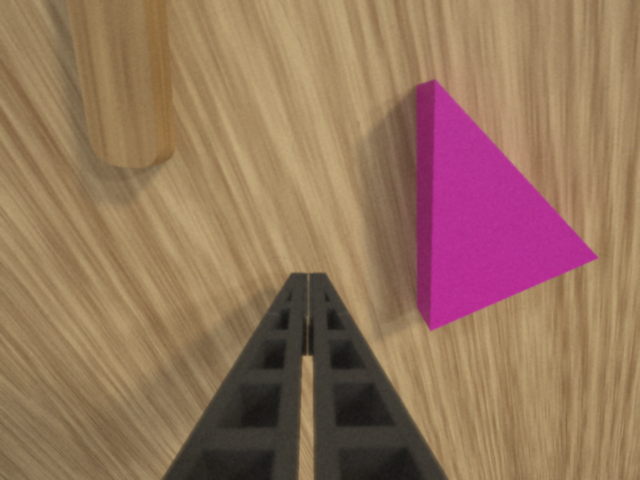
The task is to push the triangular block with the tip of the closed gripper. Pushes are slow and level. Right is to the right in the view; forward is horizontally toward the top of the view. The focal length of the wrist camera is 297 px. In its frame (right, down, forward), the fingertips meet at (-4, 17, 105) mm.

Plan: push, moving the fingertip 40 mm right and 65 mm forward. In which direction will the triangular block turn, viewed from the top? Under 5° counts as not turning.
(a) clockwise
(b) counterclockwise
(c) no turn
a

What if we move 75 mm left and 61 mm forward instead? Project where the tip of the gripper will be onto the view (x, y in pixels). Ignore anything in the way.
(25, 98)

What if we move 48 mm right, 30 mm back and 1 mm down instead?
(431, 351)

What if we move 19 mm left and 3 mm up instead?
(253, 295)
